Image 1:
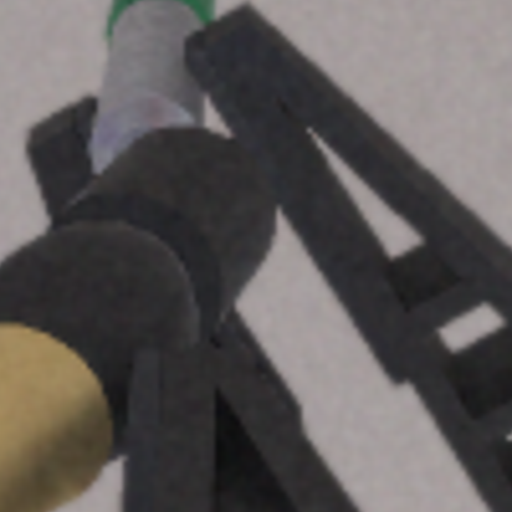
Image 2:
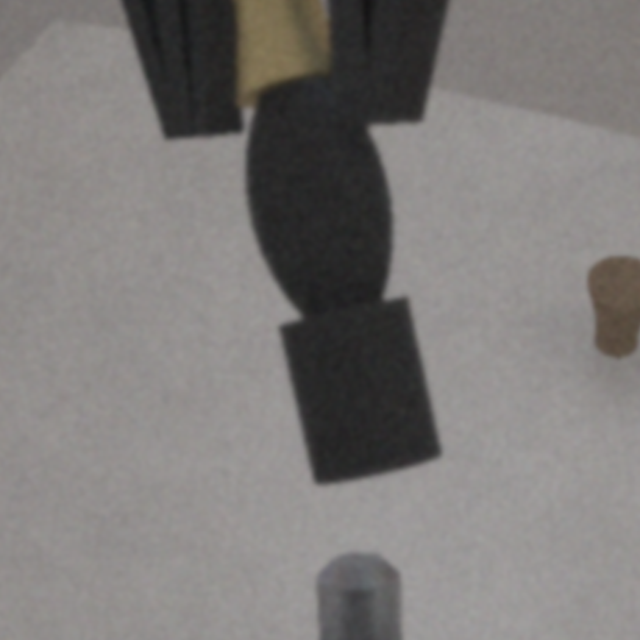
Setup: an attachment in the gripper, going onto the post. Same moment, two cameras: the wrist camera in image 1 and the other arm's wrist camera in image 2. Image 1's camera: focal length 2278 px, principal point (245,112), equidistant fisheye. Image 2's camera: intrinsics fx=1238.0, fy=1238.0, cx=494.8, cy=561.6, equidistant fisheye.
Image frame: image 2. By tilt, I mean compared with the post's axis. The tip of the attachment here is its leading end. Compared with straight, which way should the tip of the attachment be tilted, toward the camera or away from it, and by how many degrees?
Away from the camera, 9°
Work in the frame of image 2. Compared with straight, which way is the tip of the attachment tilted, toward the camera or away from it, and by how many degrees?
Toward the camera, 9°
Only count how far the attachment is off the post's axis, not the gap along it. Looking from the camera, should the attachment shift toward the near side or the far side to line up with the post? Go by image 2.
Far side
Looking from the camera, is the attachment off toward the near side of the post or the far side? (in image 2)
Near side
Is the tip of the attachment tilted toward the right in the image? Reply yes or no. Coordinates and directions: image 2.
yes
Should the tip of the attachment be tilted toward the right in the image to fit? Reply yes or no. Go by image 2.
no
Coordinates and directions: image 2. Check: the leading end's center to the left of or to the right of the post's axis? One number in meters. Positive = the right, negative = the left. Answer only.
0.002
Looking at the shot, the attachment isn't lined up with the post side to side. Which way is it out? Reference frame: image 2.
Right
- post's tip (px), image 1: (146,157)
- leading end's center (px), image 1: (190,209)
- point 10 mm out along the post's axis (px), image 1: (141,201)
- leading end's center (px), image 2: (378,470)
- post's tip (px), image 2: (357,559)
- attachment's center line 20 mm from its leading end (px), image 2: (333,264)
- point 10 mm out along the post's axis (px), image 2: (354,460)
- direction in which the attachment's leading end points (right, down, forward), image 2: [0.21, 0.96, 0.17]
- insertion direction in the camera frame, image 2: [0.00, 0.95, 0.30]
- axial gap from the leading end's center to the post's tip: 0.010 m
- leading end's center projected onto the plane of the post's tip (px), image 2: (381,566)
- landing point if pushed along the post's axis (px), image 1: (192,167)
